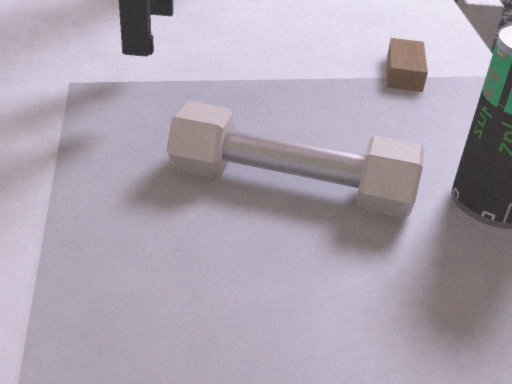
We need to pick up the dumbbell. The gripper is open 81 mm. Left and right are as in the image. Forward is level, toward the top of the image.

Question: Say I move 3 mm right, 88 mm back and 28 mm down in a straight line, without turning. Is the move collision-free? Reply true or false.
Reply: true
